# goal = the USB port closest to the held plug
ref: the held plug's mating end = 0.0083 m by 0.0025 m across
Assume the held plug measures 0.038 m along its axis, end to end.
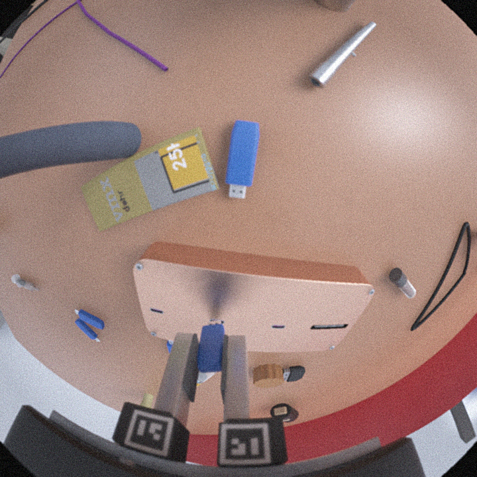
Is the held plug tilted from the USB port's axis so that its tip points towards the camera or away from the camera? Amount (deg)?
away, 15 deg

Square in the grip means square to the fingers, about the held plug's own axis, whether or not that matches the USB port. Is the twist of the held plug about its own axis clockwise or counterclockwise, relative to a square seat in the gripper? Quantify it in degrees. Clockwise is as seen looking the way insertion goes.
Unclear from this view: probably between 2 deg counterclockwise and 31 deg counterclockwise. A closer look or another angle would help.

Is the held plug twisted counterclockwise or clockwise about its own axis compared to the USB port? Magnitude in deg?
Unclear from this view: somewhere between 0 deg and 29 deg counterclockwise. A closer look or another angle would help.

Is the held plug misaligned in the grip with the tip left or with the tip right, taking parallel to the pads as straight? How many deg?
left, 3 deg

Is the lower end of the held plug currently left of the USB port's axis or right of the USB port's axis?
left

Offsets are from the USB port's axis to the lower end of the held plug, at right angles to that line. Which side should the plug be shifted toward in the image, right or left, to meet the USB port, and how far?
Right, 1.7 mm

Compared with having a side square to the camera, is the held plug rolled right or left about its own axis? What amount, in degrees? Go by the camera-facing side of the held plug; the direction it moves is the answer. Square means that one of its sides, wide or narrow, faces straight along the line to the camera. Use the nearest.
Can't tell exactly from this view: probably between 39 deg left and 9 deg left. I'd look again from closer, or from another side.
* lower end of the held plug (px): (214, 322)
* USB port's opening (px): (217, 321)
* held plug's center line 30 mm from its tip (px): (210, 356)
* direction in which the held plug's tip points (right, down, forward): [-0.05, -0.21, 0.98]
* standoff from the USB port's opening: 2.0 mm
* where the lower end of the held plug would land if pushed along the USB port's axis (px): (214, 319)
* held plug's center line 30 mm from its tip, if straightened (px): (208, 364)
